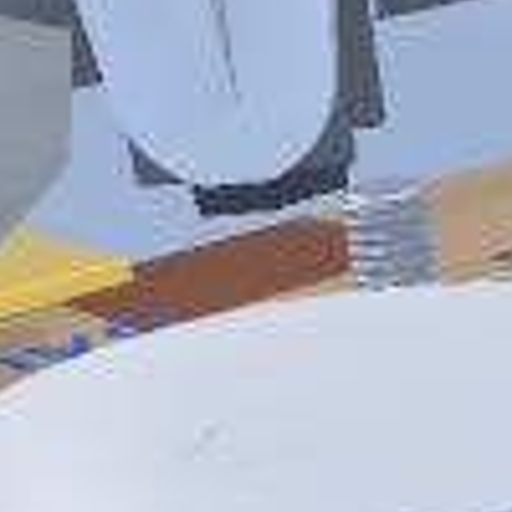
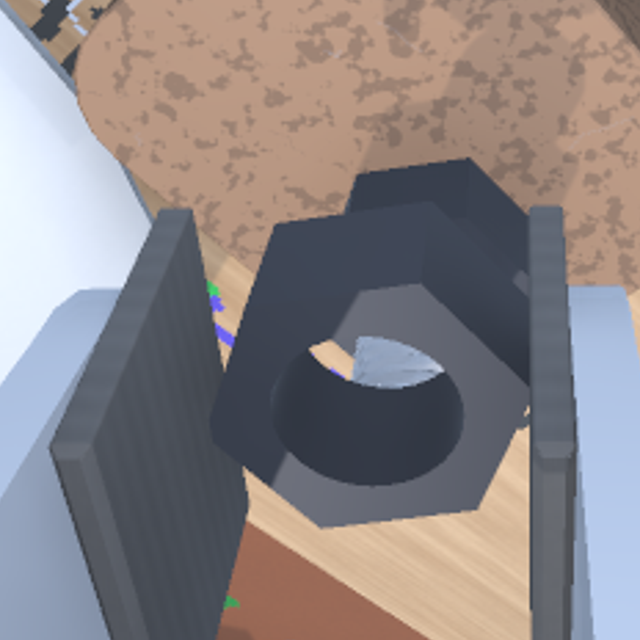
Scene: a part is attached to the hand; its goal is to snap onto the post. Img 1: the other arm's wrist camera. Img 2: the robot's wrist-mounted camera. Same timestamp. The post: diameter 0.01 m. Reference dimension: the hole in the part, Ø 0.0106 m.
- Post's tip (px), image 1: (381, 187)
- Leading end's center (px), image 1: (276, 193)
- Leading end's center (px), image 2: (383, 320)
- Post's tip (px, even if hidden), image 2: (413, 442)
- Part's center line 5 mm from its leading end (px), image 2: (374, 372)
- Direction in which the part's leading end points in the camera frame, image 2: [0.01, -0.47, 0.88]
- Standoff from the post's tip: 1 mm
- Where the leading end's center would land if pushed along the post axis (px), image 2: (384, 312)
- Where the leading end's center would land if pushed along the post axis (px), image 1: (277, 200)
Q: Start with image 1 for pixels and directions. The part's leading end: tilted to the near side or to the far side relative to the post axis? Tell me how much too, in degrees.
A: Near side, 1 deg
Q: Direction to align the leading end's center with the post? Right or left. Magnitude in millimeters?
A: Right, 11 mm
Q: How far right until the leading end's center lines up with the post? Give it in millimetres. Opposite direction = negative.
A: 11
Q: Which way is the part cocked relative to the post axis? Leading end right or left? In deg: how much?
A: Right, 4 deg
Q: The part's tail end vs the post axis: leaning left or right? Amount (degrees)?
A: Left, 4 deg
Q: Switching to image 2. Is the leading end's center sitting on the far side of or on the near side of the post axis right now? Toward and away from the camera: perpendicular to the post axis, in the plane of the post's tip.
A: Near side
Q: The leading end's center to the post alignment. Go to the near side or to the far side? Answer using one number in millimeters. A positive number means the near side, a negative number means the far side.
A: -11
